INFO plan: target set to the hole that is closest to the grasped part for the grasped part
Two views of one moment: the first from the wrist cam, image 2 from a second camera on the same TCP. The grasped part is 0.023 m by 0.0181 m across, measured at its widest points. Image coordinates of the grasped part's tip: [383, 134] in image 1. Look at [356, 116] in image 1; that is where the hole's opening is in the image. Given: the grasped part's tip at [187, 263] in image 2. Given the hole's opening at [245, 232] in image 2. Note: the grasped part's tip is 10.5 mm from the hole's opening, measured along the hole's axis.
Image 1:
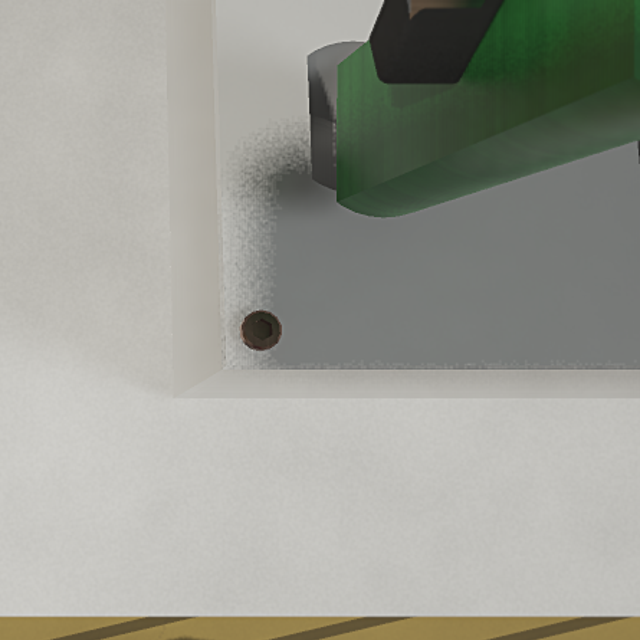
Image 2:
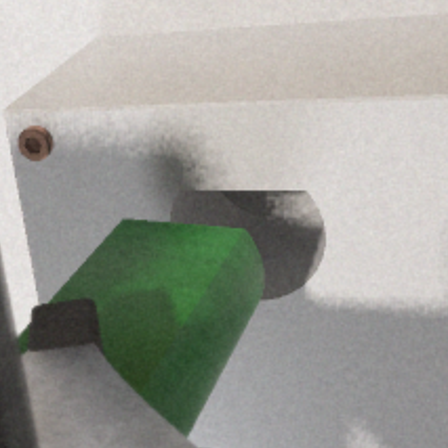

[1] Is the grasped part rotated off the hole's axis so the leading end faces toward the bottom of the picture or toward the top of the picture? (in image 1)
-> up
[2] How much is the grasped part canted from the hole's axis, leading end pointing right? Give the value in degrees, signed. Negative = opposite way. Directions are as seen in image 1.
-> -2
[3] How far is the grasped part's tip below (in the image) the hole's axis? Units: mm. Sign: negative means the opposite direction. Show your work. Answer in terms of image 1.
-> Leading end at [383, 134], hole at [356, 116]
Gap along the axis ≈ 10.5 mm
Pushed straight in, it lands at [358, 159]
Its miss has a component of 42.9 px toward the bottom of the picture
Scale that way ≈ 6.43 px/mm
Offset = 42.9 / 6.43 = 6.7 mm
Answer: 6.7
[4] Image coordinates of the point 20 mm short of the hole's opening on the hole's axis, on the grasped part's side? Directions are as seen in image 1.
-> [408, 58]
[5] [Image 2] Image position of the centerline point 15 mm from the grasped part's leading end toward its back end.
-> [146, 321]
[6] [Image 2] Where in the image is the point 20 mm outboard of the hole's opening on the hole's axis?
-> [220, 300]
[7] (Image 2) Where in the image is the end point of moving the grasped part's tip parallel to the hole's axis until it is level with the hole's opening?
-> [203, 230]
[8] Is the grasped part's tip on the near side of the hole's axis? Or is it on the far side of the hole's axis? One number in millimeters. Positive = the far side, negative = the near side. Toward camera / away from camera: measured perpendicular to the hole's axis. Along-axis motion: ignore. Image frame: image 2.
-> 2.8
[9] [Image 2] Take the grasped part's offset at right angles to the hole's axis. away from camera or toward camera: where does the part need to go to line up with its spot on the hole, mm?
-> toward camera, 2.8 mm
